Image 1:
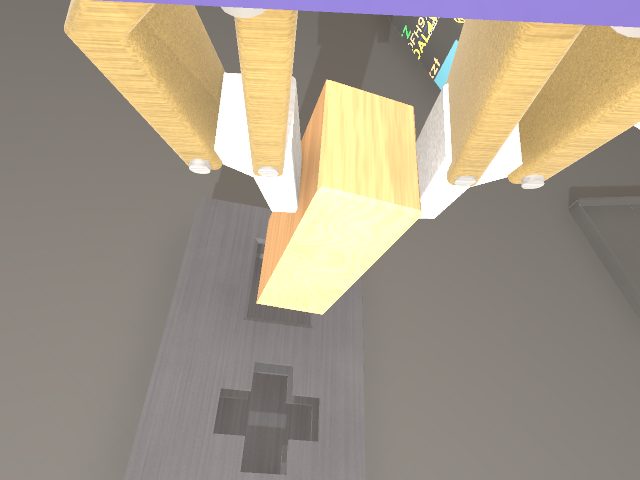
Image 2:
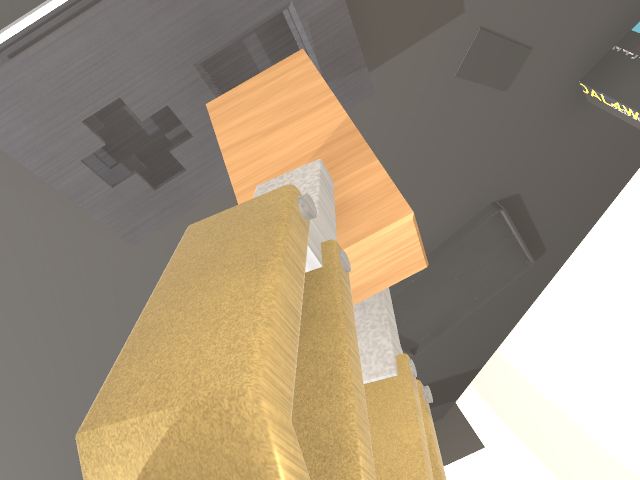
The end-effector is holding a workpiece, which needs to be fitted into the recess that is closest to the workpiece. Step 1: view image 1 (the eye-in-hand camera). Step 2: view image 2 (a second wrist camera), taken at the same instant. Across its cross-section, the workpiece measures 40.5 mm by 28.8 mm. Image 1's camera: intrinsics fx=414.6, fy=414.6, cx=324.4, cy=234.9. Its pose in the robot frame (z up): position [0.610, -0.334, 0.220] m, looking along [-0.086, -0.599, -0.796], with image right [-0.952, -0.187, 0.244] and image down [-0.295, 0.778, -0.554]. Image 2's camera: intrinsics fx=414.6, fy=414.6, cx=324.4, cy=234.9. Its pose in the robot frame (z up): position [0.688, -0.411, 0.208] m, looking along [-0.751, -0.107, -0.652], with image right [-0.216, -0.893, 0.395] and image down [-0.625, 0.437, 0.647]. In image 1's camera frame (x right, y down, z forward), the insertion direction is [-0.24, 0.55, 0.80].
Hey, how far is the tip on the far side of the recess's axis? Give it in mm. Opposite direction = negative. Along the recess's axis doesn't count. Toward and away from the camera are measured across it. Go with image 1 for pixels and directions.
-5.5
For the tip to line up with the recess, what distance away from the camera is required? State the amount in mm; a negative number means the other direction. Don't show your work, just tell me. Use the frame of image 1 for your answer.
+5.5
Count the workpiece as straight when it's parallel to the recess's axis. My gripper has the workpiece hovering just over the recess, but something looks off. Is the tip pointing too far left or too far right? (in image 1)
Too far left.
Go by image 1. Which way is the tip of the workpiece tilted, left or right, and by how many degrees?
Left, 5 degrees
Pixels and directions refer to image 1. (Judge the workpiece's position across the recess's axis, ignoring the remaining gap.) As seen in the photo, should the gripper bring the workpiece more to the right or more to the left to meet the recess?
It should bring it more to the left.
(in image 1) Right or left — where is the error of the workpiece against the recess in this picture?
Right
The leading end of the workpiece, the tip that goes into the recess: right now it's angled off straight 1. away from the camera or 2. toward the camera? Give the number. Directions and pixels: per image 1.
1
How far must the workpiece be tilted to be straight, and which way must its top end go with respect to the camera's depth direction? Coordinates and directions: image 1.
4 degrees, top end away from the camera
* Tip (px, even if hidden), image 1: (294, 266)
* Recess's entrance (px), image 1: (283, 280)
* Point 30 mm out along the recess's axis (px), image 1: (294, 249)
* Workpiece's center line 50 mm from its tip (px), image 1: (330, 208)
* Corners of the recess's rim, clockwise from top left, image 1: (258, 241), (314, 250), (310, 324), (246, 315)
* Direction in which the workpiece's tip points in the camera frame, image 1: [-0.31, 0.47, 0.83]
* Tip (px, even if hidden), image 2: (270, 104)
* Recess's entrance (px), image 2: (262, 69)
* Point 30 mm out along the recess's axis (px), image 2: (286, 99)
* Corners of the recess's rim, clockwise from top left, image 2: (199, 65), (289, 8), (317, 73), (239, 122)
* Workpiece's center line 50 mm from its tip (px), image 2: (312, 190)
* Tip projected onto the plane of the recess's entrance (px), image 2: (252, 79)
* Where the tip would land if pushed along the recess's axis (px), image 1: (284, 291)
